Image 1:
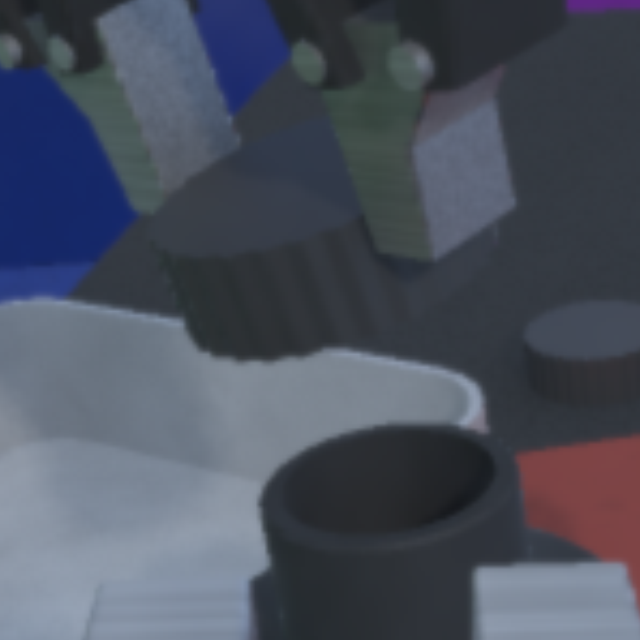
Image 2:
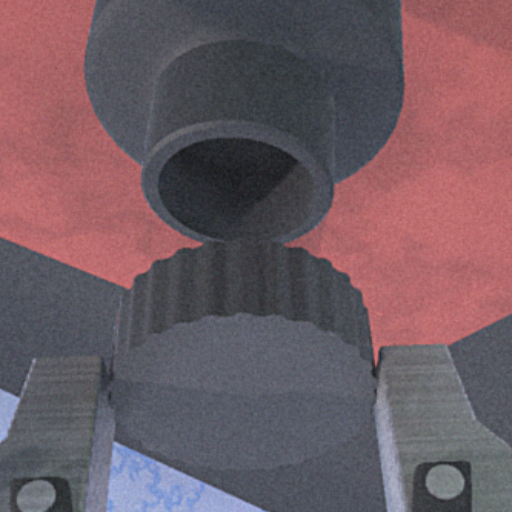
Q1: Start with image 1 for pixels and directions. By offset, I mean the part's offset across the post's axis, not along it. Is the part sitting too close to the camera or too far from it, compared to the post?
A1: Too far

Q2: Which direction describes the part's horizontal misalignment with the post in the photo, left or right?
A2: Left

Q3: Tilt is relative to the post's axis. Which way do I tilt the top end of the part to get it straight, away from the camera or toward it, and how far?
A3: Away from the camera, 2 degrees

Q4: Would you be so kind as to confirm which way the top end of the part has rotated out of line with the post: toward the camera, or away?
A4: Toward

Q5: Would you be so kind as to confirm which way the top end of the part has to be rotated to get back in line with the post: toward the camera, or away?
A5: Away

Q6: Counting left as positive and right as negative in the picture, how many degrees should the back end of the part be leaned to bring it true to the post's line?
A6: -10°

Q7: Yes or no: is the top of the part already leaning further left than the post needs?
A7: yes
